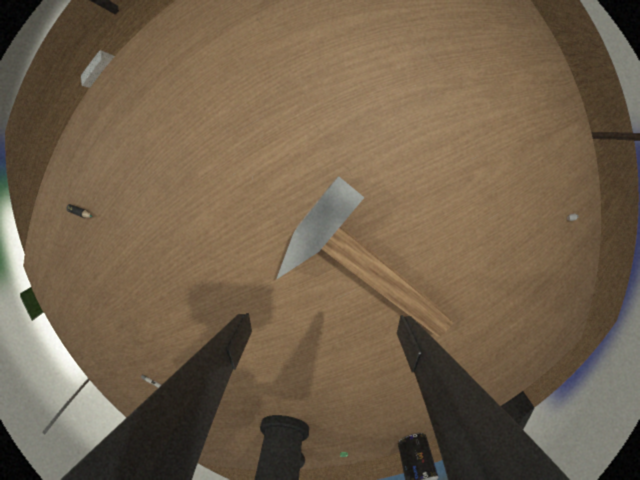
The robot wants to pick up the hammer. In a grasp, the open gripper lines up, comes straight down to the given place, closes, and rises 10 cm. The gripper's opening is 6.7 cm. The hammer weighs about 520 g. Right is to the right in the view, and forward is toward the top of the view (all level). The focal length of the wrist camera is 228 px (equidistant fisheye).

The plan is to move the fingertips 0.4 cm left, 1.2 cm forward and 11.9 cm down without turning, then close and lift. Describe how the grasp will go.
It's held firmly, and lifts cleanly.

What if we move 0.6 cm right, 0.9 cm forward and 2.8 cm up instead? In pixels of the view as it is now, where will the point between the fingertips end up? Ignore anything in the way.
(342, 355)

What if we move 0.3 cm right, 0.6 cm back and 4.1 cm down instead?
(329, 292)

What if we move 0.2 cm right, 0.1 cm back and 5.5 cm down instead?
(327, 276)

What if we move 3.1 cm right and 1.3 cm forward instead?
(396, 300)

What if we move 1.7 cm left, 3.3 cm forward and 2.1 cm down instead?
(290, 240)

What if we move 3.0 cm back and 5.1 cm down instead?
(324, 316)

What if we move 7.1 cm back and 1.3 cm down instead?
(323, 393)

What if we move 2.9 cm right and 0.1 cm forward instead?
(388, 322)
